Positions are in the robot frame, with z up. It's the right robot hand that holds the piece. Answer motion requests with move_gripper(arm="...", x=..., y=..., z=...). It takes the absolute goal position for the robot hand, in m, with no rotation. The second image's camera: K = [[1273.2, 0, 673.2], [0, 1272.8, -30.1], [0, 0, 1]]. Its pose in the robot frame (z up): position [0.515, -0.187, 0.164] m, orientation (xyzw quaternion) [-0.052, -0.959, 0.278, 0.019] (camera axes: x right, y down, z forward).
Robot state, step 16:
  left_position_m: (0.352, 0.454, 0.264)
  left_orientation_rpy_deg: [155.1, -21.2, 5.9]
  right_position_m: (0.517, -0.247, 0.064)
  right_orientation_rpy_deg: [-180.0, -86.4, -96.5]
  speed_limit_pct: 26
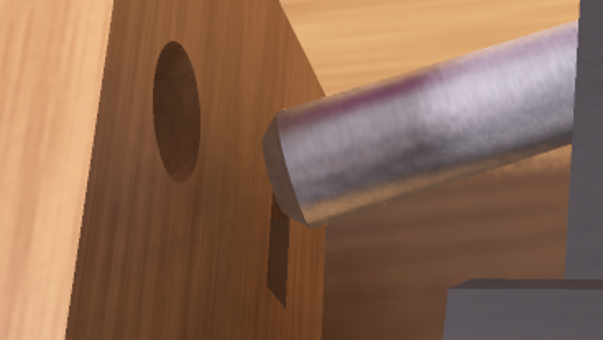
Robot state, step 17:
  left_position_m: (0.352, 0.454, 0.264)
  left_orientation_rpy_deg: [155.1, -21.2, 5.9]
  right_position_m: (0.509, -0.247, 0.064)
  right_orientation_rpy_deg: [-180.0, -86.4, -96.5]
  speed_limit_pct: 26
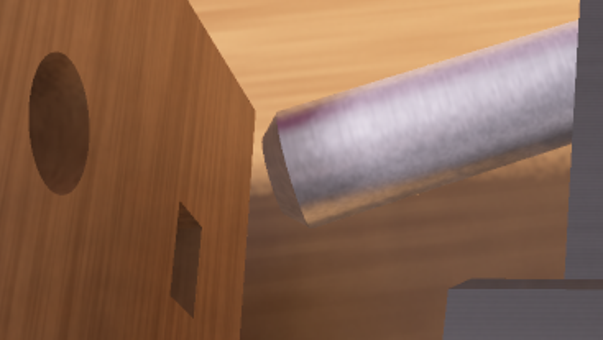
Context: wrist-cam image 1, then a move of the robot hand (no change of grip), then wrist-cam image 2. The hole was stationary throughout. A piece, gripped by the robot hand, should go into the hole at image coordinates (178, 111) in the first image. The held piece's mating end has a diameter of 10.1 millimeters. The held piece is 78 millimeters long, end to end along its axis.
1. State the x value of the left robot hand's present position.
0.352 m

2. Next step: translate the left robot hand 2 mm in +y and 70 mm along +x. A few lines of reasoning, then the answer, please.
Now at (0.352, 0.454, 0.264)
Move by (0.070, 0.002, 0.000)
x: 0.352 + 0.070 = 0.422
y: 0.454 + 0.002 = 0.456
z: 0.264 + 0.000 = 0.264
Answer: move_gripper(arm="left", x=0.422, y=0.456, z=0.264)

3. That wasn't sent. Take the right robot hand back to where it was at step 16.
move_gripper(arm="right", x=0.517, y=-0.247, z=0.064)
